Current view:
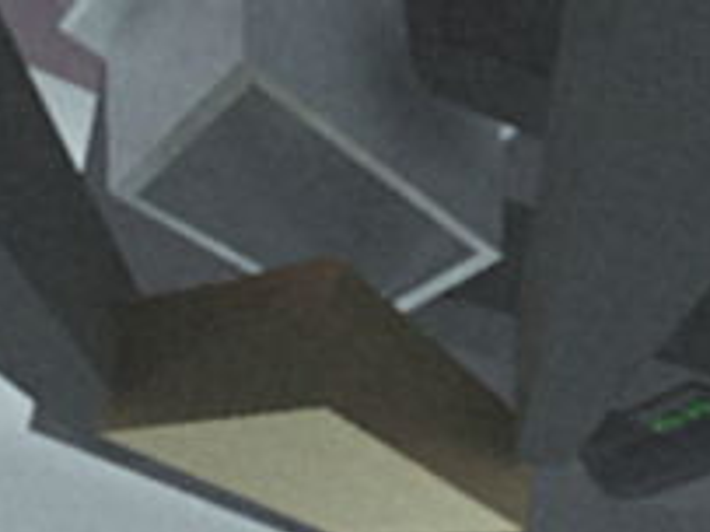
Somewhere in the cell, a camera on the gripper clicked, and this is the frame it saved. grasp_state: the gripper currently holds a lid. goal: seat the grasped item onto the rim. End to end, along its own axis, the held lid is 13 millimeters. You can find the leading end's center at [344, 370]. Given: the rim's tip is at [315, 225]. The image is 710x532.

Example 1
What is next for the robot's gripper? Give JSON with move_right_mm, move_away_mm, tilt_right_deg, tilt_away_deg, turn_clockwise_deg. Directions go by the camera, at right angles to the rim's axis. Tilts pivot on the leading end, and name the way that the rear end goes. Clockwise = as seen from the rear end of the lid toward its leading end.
{"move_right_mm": -3.0, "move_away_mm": -2.2, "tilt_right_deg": 5, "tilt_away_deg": -7, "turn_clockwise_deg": -13}
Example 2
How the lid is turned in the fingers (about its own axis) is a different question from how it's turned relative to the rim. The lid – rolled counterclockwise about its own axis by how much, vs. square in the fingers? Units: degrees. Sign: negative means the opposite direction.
31.4
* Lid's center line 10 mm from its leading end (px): [336, 464]
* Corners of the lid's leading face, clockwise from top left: [107, 301], [338, 251], [535, 426], [348, 443]
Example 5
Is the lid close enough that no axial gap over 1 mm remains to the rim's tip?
No
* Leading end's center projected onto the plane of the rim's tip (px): [343, 242]
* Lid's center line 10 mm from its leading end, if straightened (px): [345, 461]
